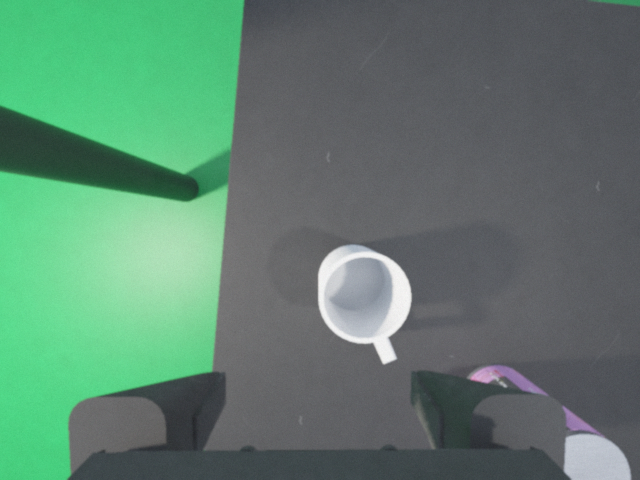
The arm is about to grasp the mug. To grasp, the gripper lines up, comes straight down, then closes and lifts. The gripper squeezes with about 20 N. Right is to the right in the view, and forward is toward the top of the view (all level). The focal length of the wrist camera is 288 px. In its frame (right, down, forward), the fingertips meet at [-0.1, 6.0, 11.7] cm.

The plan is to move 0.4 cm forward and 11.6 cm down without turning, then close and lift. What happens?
The fingers miss it, and close on air.

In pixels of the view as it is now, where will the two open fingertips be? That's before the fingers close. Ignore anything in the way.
[272, 301] and [364, 301]
